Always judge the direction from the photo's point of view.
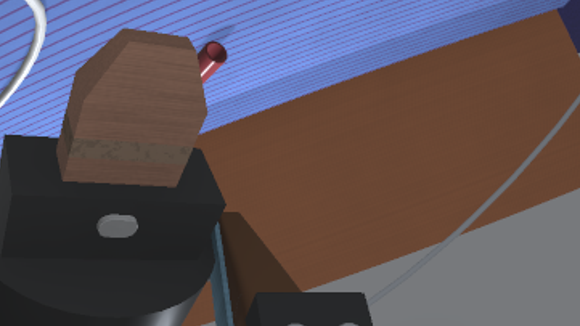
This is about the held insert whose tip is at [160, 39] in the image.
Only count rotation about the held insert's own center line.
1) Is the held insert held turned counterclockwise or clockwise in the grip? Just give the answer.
counterclockwise
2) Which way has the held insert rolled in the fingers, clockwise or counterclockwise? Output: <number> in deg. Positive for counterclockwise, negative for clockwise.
11
